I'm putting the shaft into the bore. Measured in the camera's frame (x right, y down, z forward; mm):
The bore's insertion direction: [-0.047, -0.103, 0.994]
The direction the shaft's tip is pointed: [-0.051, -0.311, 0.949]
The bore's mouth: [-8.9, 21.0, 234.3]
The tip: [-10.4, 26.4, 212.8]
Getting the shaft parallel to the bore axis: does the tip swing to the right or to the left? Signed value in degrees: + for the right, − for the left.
0

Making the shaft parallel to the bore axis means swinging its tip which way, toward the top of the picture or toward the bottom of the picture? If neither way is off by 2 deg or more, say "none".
down

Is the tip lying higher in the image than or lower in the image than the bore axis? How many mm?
lower, 3.1 mm

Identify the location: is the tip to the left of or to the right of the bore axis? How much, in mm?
left, 2.5 mm
